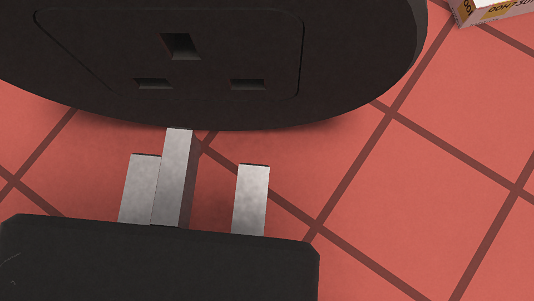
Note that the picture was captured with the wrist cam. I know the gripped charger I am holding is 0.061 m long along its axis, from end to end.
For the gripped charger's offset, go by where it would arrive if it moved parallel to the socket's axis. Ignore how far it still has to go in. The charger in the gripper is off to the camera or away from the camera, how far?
To the camera, 5 mm.
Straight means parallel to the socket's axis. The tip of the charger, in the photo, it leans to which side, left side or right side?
right
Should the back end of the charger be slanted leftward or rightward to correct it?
It should be slanted rightward.
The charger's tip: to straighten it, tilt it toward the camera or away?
Toward, by 2°.
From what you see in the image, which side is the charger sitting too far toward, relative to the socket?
The right
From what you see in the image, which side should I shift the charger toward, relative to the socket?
The left
